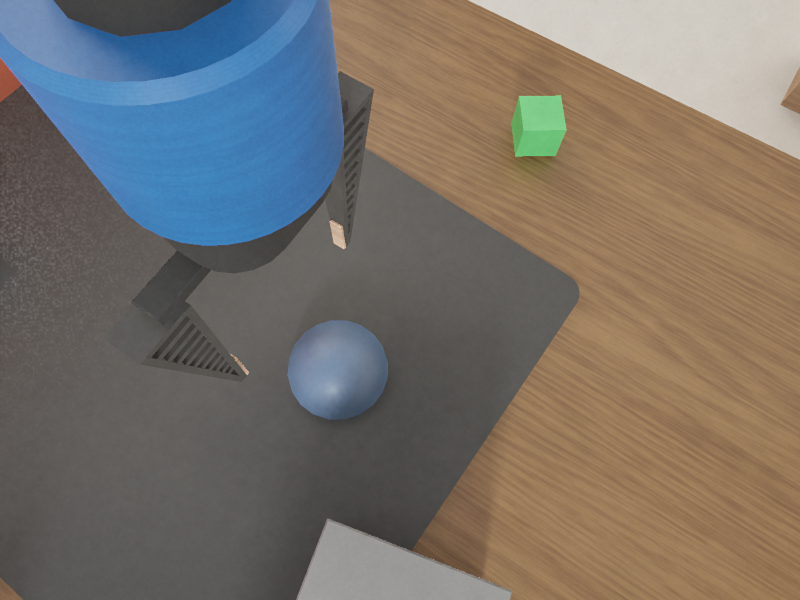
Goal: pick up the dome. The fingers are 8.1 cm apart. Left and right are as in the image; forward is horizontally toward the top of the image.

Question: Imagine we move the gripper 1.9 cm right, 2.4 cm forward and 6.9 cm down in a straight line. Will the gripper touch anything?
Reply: Yes.
